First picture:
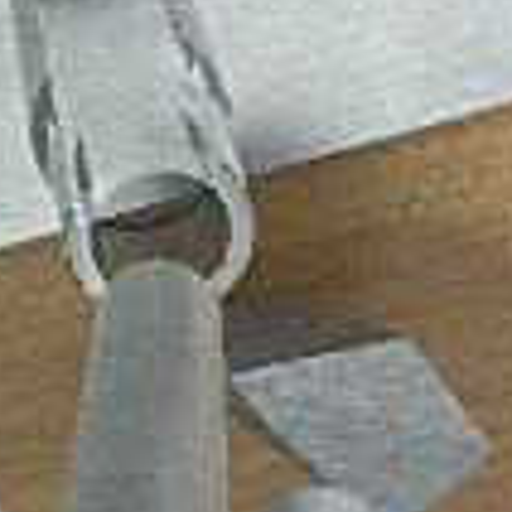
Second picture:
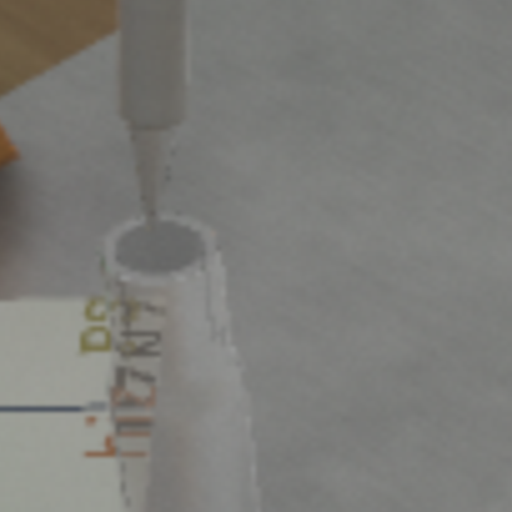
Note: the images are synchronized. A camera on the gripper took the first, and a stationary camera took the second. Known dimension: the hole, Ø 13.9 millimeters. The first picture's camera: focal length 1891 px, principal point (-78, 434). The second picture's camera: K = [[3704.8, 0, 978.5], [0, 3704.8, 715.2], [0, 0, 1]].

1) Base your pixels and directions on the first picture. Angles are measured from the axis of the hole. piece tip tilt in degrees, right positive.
5
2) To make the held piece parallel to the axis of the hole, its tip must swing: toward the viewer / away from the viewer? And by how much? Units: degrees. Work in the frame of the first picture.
toward, 13°
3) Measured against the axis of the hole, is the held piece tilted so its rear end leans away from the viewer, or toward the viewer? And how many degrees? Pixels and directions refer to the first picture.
toward, 13°
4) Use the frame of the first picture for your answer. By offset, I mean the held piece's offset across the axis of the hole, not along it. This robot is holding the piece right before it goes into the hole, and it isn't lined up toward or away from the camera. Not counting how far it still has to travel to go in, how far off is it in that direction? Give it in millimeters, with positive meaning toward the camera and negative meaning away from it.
-0.8 mm
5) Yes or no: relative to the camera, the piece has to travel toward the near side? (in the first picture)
Yes
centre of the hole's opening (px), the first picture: (160, 236)
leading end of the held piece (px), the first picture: (163, 259)
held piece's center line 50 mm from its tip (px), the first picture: (149, 443)
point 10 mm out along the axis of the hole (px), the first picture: (172, 284)
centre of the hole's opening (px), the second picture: (159, 247)
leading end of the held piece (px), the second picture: (152, 232)
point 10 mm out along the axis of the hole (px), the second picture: (152, 195)
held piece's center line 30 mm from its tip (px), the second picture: (153, 51)
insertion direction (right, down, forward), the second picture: [-0.05, 0.72, 0.69]
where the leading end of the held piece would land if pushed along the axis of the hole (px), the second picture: (154, 249)
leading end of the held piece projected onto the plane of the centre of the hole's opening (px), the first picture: (159, 244)
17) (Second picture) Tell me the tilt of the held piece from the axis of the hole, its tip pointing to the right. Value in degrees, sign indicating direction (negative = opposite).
-7
